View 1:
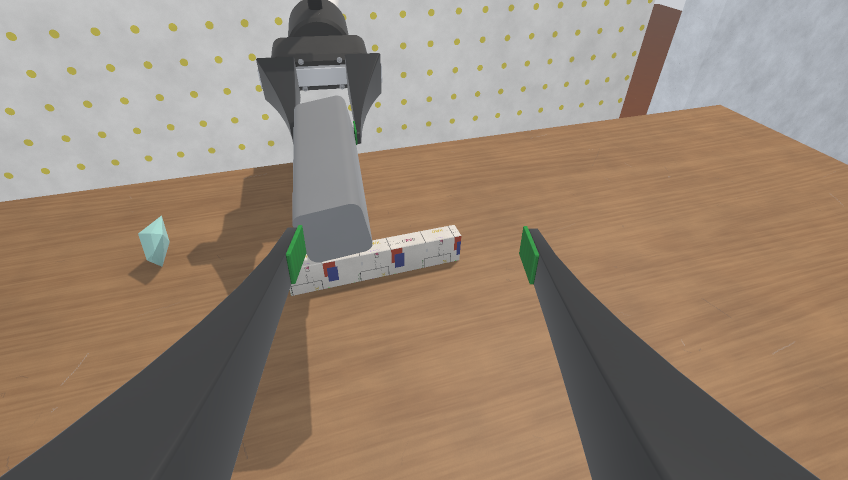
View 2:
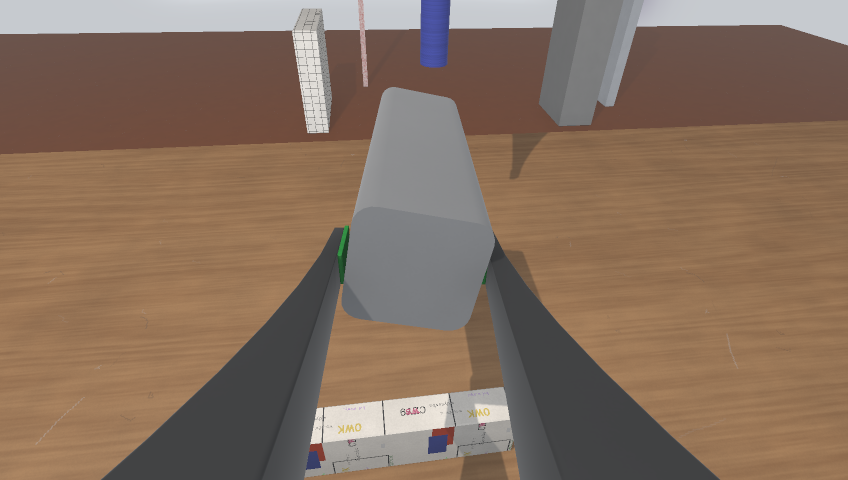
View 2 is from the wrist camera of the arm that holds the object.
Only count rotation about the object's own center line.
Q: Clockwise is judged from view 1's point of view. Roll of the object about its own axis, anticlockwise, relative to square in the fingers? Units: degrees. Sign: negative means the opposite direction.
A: 10
